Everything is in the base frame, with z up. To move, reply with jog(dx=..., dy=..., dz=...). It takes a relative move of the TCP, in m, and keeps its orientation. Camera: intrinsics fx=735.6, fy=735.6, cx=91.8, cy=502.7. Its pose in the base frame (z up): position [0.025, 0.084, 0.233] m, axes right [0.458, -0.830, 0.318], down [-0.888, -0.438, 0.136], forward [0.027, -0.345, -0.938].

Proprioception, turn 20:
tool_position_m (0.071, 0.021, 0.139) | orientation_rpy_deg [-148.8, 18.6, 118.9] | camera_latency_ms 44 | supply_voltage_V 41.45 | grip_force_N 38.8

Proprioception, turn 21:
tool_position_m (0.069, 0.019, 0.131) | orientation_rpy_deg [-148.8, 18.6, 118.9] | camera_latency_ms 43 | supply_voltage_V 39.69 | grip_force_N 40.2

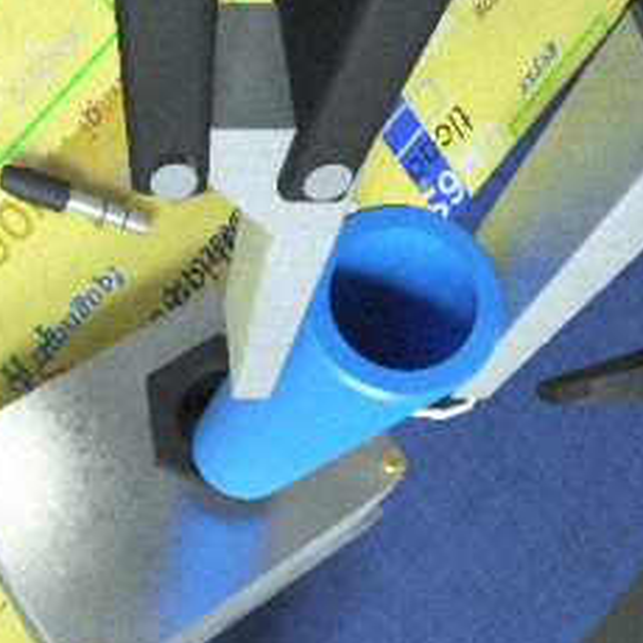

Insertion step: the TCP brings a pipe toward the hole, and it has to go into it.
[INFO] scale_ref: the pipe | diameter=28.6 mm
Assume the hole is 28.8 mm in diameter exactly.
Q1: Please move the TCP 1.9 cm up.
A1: jog(dx=0.000, dy=0.000, dz=0.019)
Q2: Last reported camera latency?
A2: 43 ms
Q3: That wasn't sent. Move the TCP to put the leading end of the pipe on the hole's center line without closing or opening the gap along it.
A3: jog(dx=0.012, dy=0.006, dz=-0.008)
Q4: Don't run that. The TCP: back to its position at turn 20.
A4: jog(dx=0.002, dy=0.002, dz=0.008)
